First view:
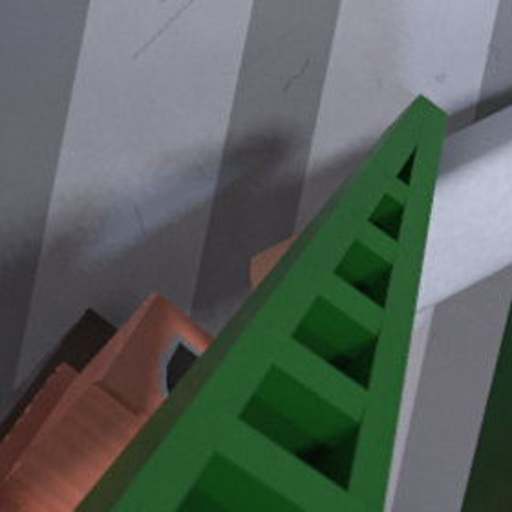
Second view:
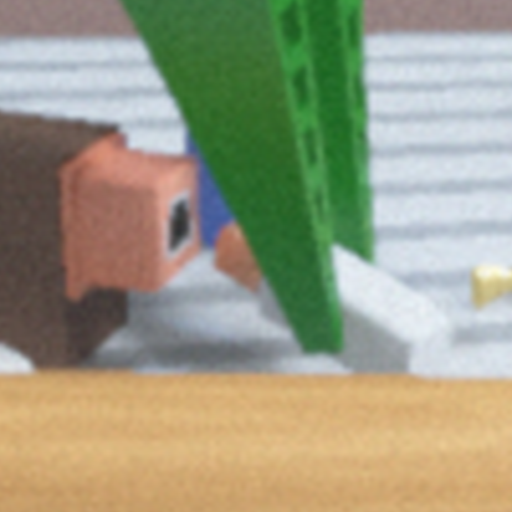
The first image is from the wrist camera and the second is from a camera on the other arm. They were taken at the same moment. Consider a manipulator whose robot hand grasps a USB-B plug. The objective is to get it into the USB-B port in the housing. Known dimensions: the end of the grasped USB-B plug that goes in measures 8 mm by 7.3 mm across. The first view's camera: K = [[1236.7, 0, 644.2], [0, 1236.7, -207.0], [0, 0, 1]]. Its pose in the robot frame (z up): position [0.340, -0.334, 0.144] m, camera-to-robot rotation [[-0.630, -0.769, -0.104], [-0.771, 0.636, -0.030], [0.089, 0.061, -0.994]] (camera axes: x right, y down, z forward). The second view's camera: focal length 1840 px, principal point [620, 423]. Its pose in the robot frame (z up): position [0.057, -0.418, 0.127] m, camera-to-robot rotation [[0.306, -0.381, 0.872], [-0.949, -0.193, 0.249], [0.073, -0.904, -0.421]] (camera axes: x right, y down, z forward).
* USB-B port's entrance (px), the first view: [202, 389]
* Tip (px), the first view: [264, 307]
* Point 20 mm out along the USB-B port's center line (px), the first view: [339, 234]
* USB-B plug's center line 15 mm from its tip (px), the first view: [406, 235]
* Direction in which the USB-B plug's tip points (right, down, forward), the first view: [-0.89, 0.39, -0.24]
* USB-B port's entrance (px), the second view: [178, 223]
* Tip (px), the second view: [231, 241]
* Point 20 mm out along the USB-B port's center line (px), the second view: [296, 238]
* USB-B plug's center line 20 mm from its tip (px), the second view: [320, 294]
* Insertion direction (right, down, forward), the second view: [-0.98, -0.13, 0.11]
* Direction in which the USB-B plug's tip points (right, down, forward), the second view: [-0.79, -0.46, 0.40]
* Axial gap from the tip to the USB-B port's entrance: 0.0089 m
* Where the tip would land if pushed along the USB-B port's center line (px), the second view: [179, 235]
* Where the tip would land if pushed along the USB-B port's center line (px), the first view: [204, 375]
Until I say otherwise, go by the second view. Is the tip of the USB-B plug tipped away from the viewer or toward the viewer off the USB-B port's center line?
Away
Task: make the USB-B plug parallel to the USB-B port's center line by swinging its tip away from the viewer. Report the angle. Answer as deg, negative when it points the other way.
-20
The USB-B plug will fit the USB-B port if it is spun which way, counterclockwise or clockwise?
clockwise
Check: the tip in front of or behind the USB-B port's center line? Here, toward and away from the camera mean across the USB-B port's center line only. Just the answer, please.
Behind
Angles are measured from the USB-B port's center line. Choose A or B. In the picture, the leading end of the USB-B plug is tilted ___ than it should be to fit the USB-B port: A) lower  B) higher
B
